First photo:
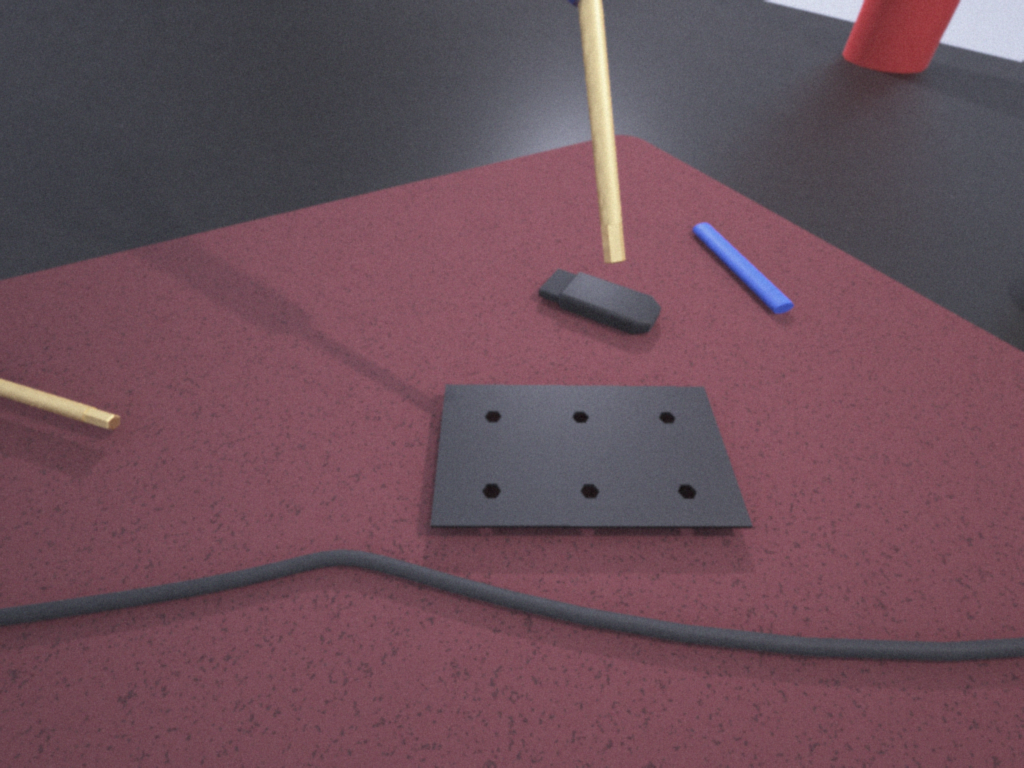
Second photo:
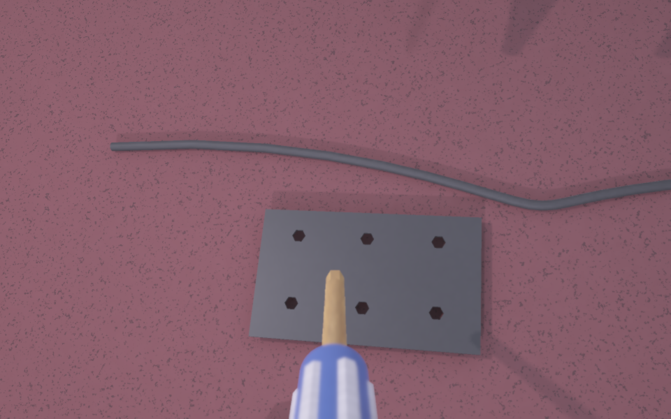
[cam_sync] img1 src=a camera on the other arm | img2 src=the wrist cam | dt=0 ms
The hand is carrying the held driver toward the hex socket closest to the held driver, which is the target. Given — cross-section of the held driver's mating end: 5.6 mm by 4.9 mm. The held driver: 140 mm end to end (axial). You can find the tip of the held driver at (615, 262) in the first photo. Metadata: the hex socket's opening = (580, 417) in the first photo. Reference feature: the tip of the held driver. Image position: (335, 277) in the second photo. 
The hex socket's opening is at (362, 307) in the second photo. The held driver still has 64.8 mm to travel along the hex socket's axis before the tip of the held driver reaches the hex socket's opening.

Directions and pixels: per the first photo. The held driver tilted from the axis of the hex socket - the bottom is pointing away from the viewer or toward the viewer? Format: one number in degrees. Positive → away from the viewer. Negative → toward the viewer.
-27
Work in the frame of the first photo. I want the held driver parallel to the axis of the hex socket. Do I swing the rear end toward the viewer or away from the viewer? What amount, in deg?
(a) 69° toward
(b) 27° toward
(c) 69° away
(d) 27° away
b
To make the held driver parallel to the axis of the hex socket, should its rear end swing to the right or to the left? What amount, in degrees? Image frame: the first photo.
16° right
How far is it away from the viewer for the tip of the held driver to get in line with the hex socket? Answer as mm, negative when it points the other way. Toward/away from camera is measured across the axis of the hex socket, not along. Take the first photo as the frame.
-0.4
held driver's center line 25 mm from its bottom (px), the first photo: (605, 163)
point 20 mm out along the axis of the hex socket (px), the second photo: (356, 300)
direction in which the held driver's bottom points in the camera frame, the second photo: [0.01, -0.19, 0.98]
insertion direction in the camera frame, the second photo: [0.15, 0.32, 0.94]
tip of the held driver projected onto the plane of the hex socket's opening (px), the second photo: (357, 307)
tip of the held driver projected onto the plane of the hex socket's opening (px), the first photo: (585, 417)
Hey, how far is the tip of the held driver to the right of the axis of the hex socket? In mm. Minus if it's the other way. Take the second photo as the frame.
-1.9
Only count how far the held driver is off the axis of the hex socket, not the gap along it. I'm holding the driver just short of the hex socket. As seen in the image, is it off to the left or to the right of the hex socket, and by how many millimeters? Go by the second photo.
To the left, 1.9 mm
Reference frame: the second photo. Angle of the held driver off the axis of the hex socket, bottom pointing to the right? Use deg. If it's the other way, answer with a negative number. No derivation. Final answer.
-7
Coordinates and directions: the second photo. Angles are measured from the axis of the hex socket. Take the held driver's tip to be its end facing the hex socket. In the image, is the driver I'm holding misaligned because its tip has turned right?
No
